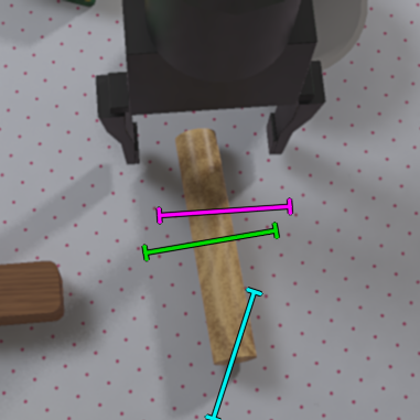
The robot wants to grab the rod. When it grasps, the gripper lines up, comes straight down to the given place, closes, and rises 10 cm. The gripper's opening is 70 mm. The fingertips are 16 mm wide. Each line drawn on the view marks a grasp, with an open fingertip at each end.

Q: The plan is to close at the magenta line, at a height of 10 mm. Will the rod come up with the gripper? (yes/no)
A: yes
